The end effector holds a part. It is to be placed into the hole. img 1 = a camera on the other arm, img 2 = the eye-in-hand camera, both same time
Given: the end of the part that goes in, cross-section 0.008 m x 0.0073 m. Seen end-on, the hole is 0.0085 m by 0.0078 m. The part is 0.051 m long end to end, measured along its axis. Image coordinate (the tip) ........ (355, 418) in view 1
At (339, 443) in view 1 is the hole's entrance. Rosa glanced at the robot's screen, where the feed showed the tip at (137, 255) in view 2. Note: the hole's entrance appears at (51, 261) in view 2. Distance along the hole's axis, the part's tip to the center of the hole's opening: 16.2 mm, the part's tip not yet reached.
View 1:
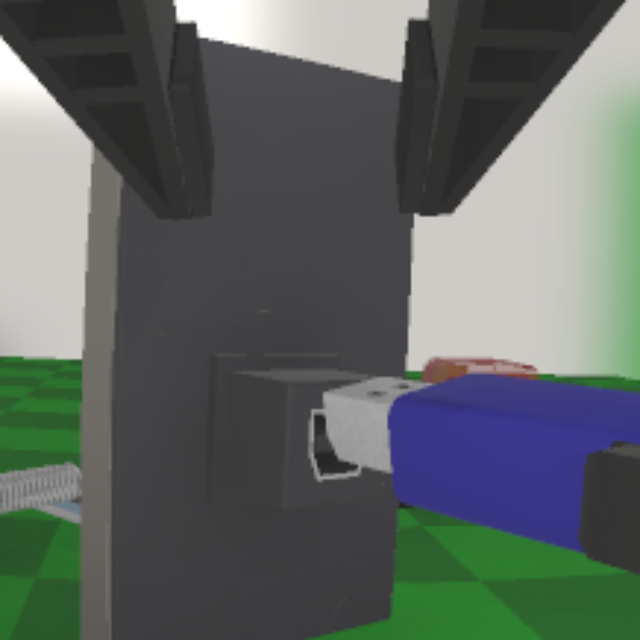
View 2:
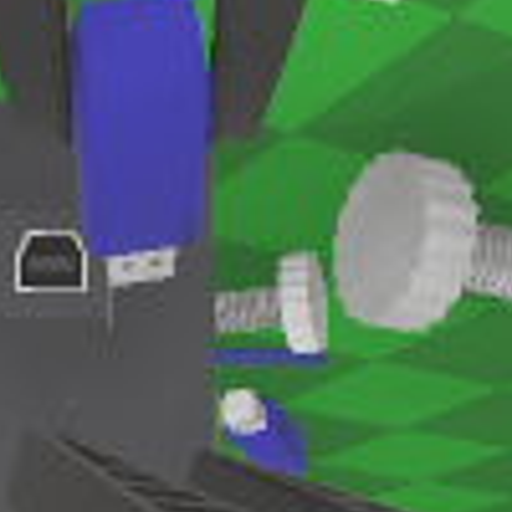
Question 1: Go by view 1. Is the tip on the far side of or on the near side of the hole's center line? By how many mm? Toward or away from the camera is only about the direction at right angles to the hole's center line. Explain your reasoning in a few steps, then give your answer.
View 1: tip at (355, 418), hole at (339, 443)
View 2: tip at (137, 255), hole at (51, 261)
Let g be the gap along the axis, d the offset away from view 1's camera, and s the offset downward in view 1
s ≈ -3.1 mm
In view 1 it looks 0.9 mm out along the axis: 0.66 g + 0.75 d + 0.02 s = 0.9
In view 2 it looks 10.8 mm across the axis (right is positive): -0.93 d + 0.37 s = 10.8
Solving: g = 16.1 mm, d = -12.8 mm
Answer: 12.8 mm to the near side
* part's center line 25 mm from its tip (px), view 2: (138, 164)
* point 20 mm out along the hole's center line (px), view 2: (42, 198)
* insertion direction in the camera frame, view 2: [-0.03, 0.31, 0.95]
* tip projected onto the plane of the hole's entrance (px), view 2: (137, 303)
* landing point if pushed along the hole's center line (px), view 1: (264, 398)
